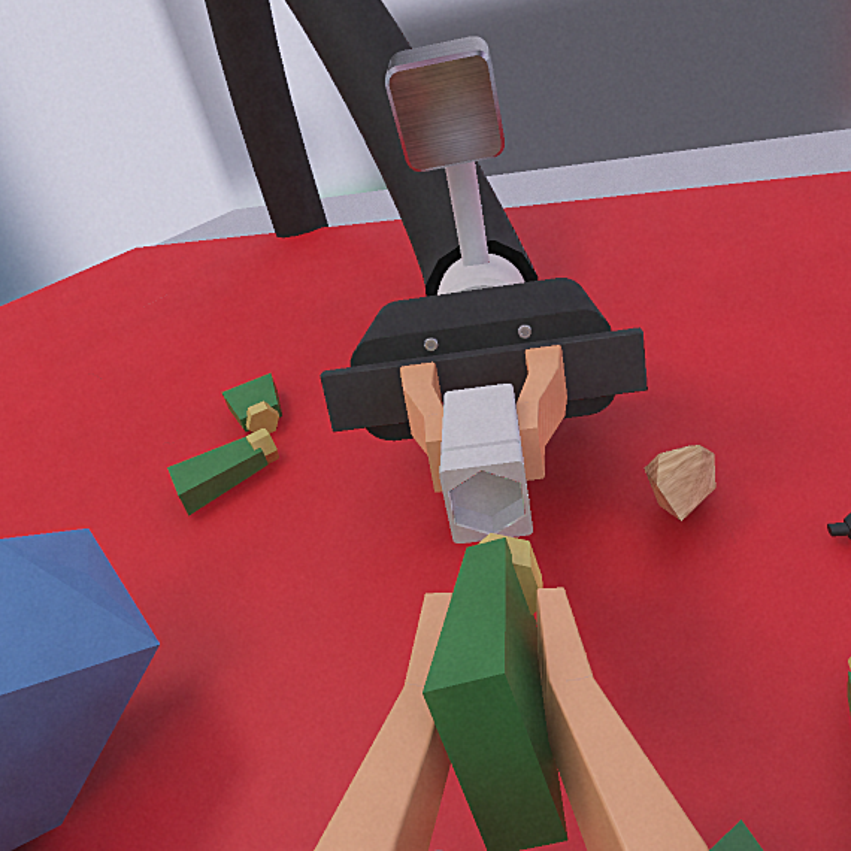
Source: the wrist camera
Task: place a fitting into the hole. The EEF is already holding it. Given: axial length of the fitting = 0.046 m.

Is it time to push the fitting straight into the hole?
No. Swing the fitting's tail end 3.6° right and 11.9° to the far side, pivoting on its leading end. Twist it 10.6° clockwise, as seen from its tail end. Move the fitting 2.6 mm left and 1.1 mm to the far side. Then slide it straight in.
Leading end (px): (502, 565)
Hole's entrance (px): (487, 503)
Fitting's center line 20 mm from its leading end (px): (500, 634)
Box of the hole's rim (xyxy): [450, 473, 524, 533]
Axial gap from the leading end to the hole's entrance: 20.4 mm
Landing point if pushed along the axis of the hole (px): (497, 499)
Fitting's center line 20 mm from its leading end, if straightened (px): (508, 651)
